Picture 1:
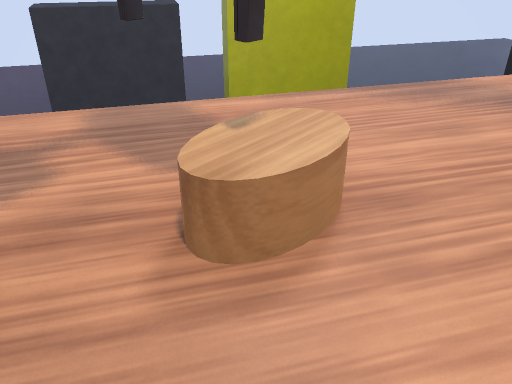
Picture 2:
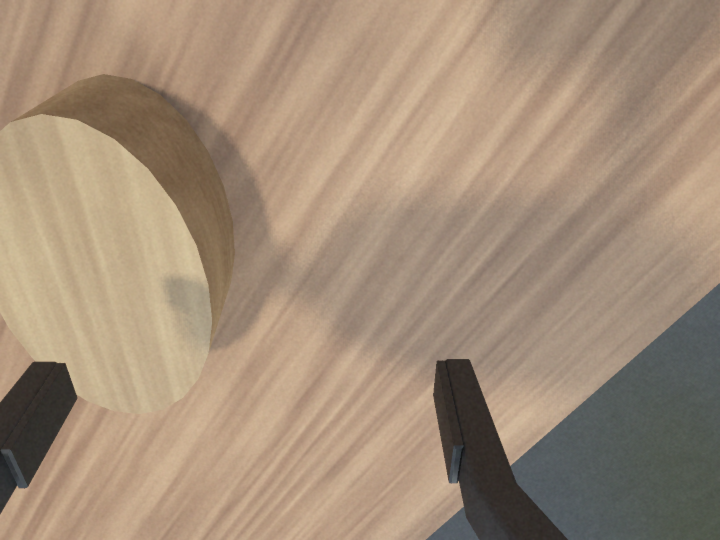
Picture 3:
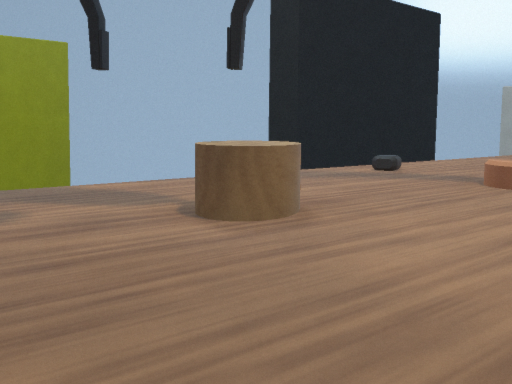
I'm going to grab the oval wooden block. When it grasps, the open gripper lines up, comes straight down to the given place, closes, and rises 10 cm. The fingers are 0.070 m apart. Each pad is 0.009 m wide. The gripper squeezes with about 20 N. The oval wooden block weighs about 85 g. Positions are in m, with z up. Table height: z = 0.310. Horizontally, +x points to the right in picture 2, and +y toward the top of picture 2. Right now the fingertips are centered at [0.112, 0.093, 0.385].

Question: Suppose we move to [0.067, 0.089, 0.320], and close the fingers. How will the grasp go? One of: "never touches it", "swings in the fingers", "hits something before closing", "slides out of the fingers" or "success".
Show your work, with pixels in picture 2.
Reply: Open fingertips: [14, 238] and [253, 237]
Their height above the table: 0.010 m
Way in: clear.
The fingers overlap it by 0.026 m from their tips.
Width at the pads: 0.055 m
Once gripped, the pads press on it head-on.
Weight: about 85 g
Center of mass: [122, 252], 0.000 m horizontally from the middle of where it's gripped
The pads can hold that.
Answer: success

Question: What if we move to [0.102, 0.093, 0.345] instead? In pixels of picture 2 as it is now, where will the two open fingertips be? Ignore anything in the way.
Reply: [97, 269] and [375, 268]

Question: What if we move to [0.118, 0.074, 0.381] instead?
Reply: [131, 430] and [454, 427]

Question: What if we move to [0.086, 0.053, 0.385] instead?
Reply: [5, 509] and [311, 506]
